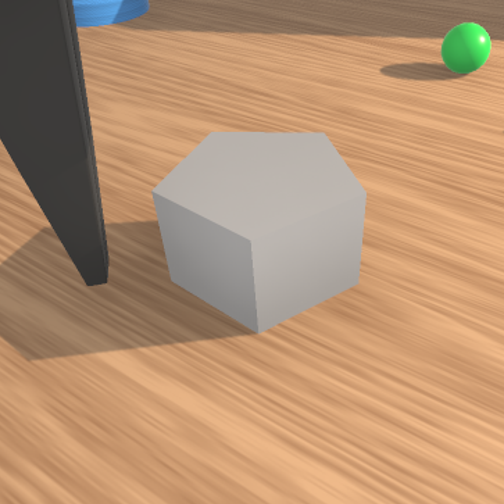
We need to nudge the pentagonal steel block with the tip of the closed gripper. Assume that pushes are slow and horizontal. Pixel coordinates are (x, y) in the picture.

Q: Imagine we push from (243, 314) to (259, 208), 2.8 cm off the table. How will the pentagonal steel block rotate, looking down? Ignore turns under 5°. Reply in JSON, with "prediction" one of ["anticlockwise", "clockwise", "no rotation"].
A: {"prediction": "no rotation"}
